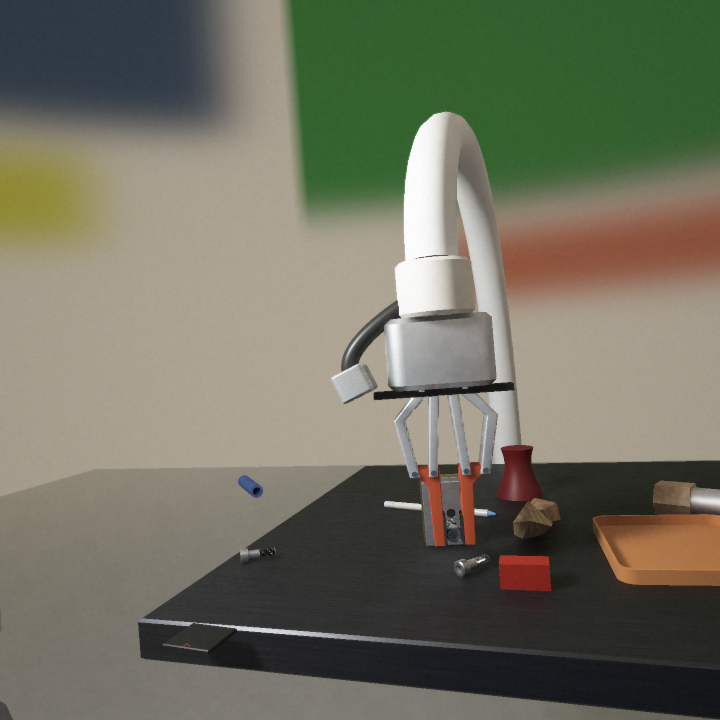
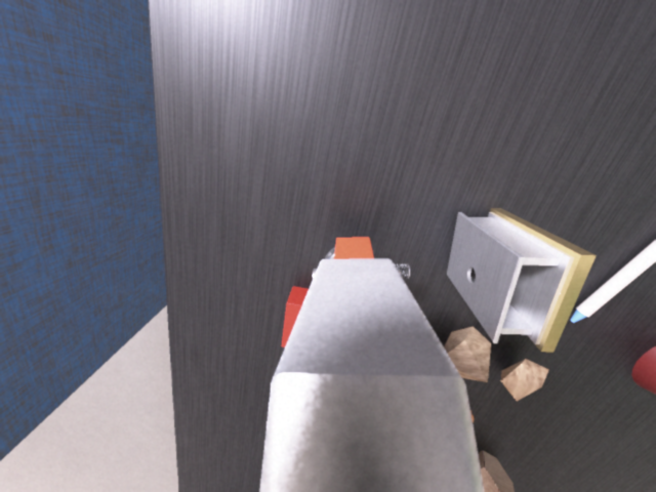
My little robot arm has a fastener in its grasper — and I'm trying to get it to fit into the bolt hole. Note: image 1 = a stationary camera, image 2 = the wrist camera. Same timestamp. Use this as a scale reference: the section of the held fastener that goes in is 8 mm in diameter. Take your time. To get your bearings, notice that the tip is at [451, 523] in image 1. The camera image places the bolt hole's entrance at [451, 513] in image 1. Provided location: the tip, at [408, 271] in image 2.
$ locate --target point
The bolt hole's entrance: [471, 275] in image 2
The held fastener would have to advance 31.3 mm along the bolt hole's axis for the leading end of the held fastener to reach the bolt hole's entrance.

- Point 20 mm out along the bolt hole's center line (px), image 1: [452, 519]
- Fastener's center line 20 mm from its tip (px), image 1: [453, 530]
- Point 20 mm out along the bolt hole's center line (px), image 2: [430, 274]
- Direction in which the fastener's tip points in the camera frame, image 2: [1.00, -0.01, -0.05]
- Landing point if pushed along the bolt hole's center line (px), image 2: [471, 272]
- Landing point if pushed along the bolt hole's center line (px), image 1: [449, 513]
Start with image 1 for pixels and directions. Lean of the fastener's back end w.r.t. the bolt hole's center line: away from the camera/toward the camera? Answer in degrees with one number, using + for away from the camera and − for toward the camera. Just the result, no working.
0
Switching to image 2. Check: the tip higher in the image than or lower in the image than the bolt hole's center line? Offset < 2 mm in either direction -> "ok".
ok
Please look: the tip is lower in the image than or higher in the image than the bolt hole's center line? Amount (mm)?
1 mm higher
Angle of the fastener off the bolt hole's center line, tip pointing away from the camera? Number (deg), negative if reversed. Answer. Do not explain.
0
